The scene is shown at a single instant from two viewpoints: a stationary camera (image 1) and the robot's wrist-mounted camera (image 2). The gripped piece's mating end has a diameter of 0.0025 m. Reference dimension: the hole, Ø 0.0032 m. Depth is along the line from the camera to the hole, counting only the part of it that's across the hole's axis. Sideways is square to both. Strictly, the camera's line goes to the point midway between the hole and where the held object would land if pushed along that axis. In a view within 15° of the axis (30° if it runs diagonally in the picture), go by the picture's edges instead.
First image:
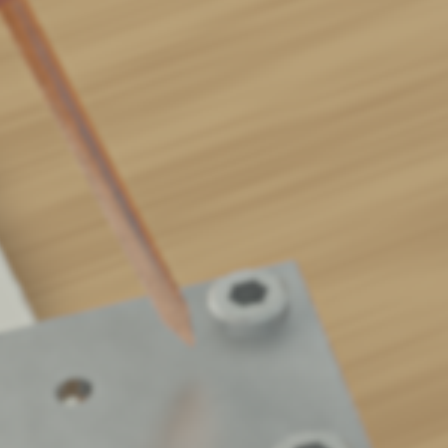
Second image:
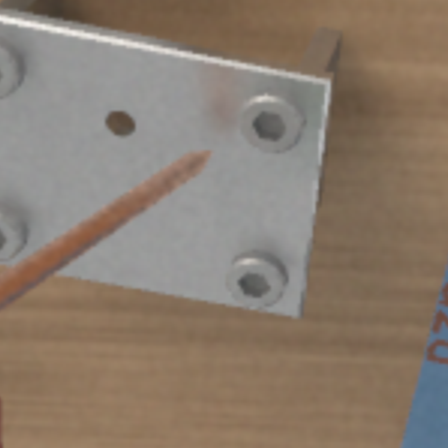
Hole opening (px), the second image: (120, 123)

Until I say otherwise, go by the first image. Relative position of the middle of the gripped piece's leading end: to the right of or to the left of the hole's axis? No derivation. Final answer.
Right

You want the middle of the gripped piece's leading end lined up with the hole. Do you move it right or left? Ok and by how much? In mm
Left, 10 mm
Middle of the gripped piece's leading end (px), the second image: (211, 151)
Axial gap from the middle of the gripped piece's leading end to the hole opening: 2 mm
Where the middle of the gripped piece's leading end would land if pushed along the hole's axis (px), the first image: (194, 361)
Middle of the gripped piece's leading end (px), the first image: (192, 345)
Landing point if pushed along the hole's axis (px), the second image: (215, 142)
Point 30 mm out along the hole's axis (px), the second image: (5, 282)

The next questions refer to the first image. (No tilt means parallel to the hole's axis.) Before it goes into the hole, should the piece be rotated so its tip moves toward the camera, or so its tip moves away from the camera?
It should be rotated so its tip moves away from the camera.

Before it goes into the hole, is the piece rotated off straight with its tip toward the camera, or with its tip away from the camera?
It's rotated with its tip toward the camera.
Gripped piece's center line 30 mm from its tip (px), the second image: (34, 270)
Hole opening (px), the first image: (73, 391)
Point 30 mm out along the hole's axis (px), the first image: (22, 113)
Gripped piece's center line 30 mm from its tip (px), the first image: (50, 77)

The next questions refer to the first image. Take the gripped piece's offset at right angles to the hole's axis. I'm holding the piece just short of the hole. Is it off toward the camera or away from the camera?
It's off away from the camera.

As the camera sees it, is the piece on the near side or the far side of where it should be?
the far side
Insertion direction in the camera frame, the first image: [0.02, 0.77, 0.63]
